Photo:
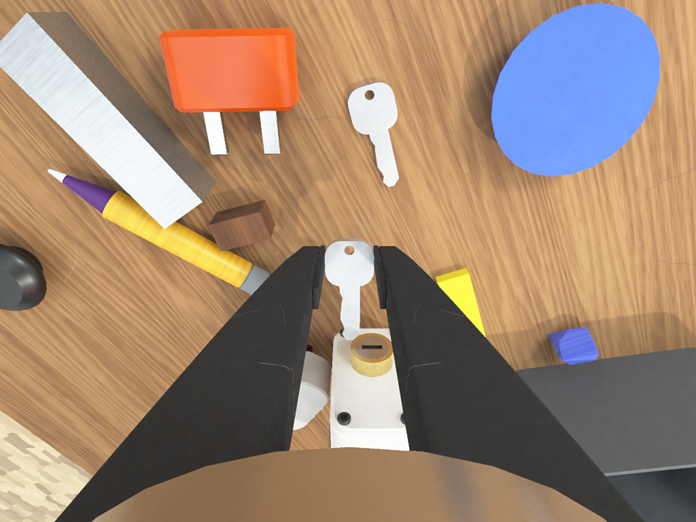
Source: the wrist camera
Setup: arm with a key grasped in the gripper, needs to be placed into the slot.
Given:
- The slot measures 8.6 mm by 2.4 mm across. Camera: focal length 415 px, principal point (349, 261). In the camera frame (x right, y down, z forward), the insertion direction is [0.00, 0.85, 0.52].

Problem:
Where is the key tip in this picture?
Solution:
(349, 338)
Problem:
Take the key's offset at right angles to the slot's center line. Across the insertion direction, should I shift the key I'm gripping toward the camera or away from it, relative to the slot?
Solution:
I should shift it toward the camera.
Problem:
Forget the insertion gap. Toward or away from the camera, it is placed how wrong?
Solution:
Too far away from the camera
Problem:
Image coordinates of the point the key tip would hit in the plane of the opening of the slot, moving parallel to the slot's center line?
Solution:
(349, 343)
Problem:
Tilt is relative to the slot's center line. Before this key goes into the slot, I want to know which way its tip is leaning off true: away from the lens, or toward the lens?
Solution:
Toward the lens
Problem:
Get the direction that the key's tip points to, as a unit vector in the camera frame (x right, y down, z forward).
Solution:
[0.00, 0.93, 0.37]
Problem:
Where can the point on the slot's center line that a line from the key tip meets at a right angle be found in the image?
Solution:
(372, 342)
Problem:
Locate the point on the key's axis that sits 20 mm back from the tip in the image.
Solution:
(349, 297)
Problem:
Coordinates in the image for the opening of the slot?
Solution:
(372, 347)
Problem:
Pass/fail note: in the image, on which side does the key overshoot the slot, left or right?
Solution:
Left
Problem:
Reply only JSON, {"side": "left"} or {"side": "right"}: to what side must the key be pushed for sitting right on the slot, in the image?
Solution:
{"side": "right"}
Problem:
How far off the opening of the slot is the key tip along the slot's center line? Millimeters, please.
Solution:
2.5 mm
